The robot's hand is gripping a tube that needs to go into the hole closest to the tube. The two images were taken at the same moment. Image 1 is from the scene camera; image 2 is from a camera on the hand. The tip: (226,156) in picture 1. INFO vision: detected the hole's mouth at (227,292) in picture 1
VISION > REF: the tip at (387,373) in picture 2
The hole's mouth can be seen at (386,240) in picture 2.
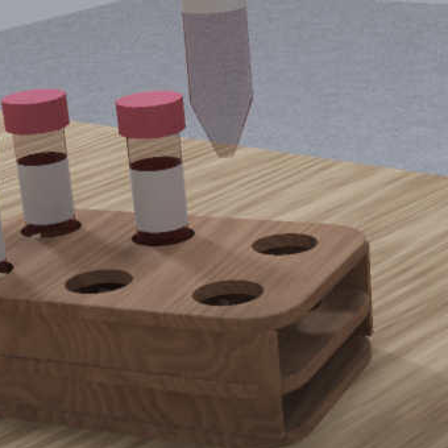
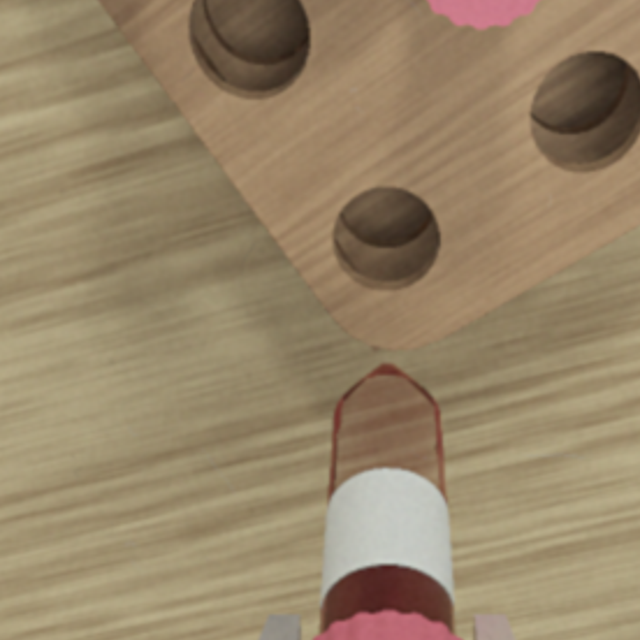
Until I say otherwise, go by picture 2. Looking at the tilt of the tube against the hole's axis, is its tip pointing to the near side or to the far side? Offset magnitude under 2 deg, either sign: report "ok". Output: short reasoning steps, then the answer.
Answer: Tip at (387,373)
50 mm back along its center line: (387,551)
If it were straight, that would be at (387,551)
The difference has a component of 0.0 px to the far side
At about 5.46 px/mm, that's 0.0 / 5.46 = 0.0 mm
Its tail end leans asin(0.0 / 50) = 0° that way
So: ok

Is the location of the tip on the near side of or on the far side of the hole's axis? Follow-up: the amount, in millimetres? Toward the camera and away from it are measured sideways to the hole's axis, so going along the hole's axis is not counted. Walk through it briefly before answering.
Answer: Picture 2: tip at (387,373), hole at (386,240)
Picture 1: tip at (226,156), hole at (227,292)
Let g be the gap along the axis, d the offset away from picture 2's camera, and s the offset to the right in picture 2
s ≈ 0.2 mm
In picture 2 it looks 22.3 mm out along the axis: 0.4 g + 0.92 d = 22.3
In picture 1 it looks 39.3 mm out along the axis: 0.94 g - 0.3 d + 0.18 s = 39.3
Solving: g = 43.5 mm, d = 5.3 mm
So: 5.3 mm to the far side
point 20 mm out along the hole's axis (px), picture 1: (222,230)
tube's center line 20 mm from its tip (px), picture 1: (220,87)
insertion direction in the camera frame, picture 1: [0.09, 0.93, 0.37]
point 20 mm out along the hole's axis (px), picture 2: (386,284)
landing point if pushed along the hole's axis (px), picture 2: (387,265)
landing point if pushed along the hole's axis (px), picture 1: (238,297)
